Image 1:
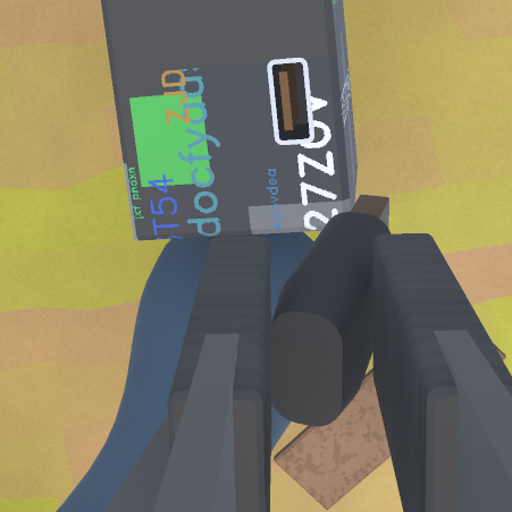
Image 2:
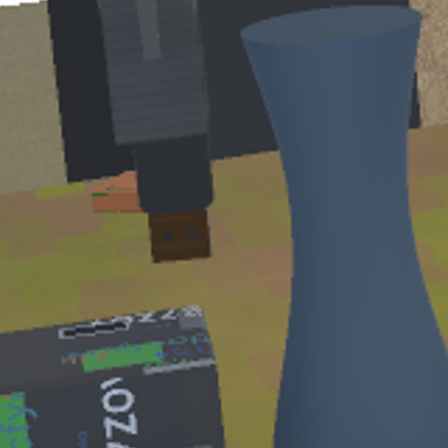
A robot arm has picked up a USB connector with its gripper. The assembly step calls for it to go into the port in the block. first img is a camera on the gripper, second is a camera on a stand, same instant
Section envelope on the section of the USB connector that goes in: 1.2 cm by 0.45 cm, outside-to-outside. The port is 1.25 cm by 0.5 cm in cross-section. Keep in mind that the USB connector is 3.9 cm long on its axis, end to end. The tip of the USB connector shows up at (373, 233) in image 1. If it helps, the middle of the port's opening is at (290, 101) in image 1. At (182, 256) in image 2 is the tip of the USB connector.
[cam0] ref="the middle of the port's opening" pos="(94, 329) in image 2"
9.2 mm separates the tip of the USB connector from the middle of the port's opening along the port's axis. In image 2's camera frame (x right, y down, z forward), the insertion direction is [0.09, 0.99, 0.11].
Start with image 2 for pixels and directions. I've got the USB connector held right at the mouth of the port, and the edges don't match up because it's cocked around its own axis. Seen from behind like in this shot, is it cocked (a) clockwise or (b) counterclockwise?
a
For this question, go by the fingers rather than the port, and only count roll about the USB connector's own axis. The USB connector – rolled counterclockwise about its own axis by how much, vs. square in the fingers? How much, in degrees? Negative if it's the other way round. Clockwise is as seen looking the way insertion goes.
-1
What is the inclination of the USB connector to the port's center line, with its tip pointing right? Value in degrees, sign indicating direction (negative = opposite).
0
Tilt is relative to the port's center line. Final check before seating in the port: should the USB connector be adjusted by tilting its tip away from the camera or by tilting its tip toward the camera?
It should be adjusted by tilting its tip 10° toward the camera.
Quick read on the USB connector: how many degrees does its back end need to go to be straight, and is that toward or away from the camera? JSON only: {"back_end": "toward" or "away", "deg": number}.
{"back_end": "away", "deg": 10}
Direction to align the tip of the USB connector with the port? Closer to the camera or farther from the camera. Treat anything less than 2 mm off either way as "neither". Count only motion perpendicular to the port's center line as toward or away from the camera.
closer
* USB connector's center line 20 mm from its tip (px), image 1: (345, 290)
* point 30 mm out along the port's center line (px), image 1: (264, 146)
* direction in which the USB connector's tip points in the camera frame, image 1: [0.30, -0.18, 0.94]
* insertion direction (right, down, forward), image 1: [0.13, -0.17, 0.98]
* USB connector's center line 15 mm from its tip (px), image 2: (175, 189)
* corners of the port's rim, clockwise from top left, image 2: (62, 330), (124, 321), (125, 328), (63, 337)
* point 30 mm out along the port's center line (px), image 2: (78, 184)
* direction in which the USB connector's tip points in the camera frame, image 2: [0.06, 0.96, 0.28]
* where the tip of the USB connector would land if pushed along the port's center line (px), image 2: (186, 299)
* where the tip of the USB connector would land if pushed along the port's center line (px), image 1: (373, 213)
